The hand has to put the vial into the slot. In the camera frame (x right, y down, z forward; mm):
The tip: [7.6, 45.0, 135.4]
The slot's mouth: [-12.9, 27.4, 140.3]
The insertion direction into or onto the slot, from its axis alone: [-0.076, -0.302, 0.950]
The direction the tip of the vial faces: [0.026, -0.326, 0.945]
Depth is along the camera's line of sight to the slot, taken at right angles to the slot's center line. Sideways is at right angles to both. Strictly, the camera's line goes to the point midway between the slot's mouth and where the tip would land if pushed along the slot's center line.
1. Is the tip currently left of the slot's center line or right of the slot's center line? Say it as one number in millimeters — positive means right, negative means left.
+18
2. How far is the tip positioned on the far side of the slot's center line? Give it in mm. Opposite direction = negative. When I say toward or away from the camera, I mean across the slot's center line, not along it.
+17
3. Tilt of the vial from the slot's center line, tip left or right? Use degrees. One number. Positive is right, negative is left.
+6
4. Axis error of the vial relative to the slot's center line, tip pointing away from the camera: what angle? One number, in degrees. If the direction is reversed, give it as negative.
-1
